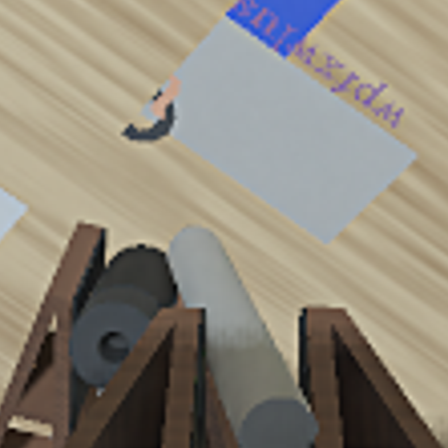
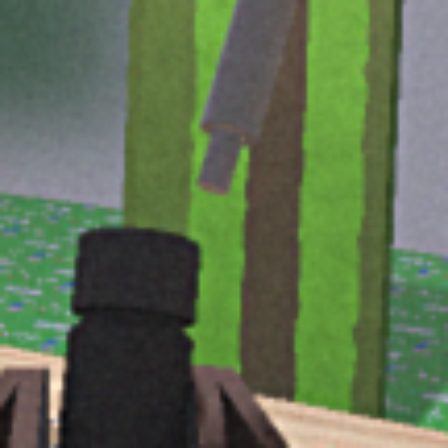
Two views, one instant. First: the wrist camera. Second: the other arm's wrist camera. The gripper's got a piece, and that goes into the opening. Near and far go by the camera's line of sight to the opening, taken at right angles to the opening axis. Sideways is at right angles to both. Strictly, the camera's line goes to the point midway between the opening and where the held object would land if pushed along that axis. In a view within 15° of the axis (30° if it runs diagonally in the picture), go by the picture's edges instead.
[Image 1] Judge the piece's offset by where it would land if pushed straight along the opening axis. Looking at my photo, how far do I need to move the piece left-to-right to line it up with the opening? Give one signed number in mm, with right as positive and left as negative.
-3.9 mm

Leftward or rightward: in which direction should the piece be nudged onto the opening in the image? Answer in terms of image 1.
Leftward

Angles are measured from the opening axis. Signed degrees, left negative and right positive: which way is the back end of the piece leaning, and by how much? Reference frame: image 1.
+10.7°

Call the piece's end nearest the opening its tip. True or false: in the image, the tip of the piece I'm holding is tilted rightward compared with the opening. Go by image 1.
False

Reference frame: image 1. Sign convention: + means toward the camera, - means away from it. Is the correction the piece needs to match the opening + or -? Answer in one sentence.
The correction is -.

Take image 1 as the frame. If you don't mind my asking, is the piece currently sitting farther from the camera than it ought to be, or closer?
closer

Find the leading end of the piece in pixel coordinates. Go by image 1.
x=189, y=240

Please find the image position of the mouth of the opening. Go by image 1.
x=114, y=348

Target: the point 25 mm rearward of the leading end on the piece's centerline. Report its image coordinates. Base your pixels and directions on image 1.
x=214, y=294

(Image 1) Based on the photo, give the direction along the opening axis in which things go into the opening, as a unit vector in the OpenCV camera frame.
[0.03, -0.06, 1.00]

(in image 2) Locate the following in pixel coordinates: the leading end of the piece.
x=212, y=189

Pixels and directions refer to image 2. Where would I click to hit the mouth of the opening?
x=140, y=239

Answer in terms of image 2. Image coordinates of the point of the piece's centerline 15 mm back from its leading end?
x=247, y=69

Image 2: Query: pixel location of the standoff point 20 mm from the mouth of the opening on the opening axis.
x=158, y=51

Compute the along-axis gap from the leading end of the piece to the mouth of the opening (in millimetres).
10.6 mm

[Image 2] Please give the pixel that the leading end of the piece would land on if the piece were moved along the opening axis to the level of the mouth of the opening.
x=205, y=282

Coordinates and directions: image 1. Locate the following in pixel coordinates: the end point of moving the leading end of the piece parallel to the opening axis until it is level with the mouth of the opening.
x=196, y=221

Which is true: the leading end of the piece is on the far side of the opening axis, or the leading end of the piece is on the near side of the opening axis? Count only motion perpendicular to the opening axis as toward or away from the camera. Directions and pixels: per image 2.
far side
